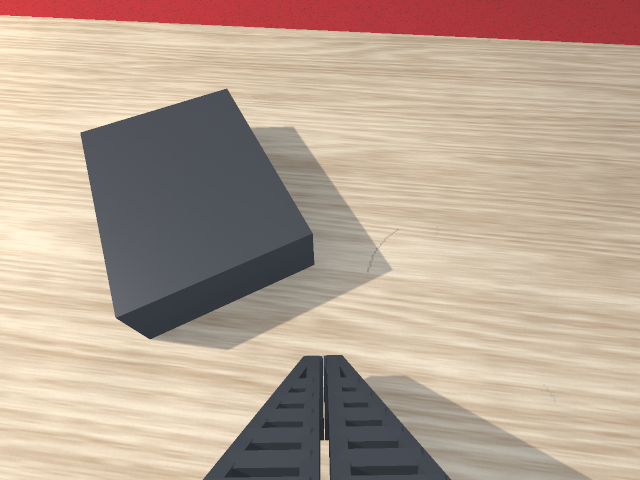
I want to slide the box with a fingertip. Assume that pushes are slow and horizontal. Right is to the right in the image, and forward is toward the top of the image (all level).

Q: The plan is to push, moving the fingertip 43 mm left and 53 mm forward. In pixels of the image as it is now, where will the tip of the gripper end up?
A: (209, 217)

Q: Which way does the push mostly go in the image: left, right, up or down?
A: up

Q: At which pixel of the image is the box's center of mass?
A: (193, 196)

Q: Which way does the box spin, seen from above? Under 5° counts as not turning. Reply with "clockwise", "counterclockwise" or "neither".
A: neither

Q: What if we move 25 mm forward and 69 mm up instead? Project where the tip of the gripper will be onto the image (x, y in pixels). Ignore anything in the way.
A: (320, 104)
